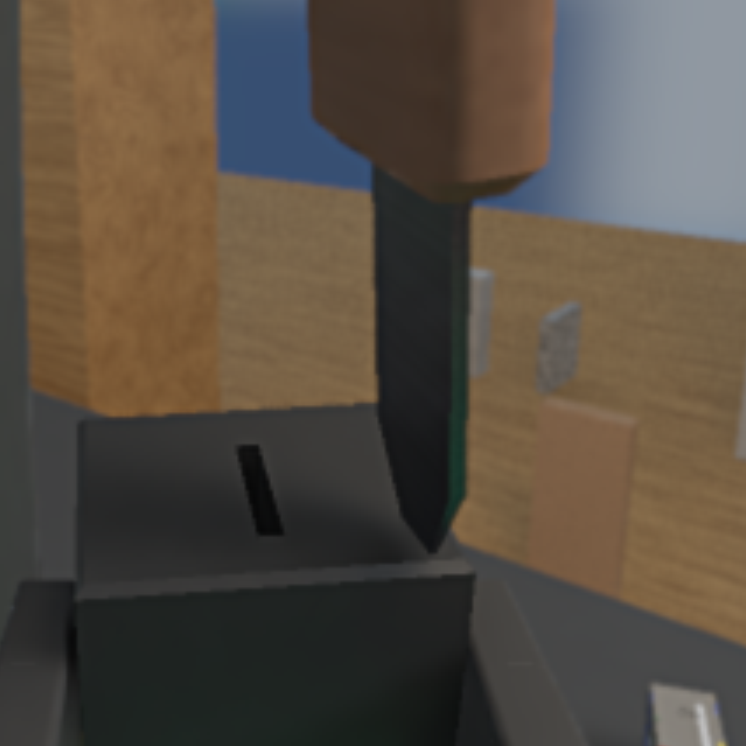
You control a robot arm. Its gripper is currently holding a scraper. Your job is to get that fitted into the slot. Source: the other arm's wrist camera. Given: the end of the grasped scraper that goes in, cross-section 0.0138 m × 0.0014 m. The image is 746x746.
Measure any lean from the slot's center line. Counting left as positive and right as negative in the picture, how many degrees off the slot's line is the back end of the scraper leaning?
4°
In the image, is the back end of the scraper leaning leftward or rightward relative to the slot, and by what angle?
Leftward, 4°
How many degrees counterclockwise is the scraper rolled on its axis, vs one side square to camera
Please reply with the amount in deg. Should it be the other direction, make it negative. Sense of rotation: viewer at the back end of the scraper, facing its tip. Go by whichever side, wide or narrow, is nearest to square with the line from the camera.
25
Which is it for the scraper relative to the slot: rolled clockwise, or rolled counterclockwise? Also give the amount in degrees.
Counterclockwise, 8°
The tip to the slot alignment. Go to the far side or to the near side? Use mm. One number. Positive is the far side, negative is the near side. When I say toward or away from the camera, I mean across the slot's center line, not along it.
6.8
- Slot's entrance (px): (258, 487)
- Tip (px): (418, 534)
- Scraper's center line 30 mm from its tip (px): (417, 187)
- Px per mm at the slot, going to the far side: 6.2
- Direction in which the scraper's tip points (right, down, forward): [0.09, 0.92, 0.37]
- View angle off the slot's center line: 57°
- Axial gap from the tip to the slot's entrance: 1.0 mm
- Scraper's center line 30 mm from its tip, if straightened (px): (446, 185)
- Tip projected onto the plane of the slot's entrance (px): (417, 544)
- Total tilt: 4°
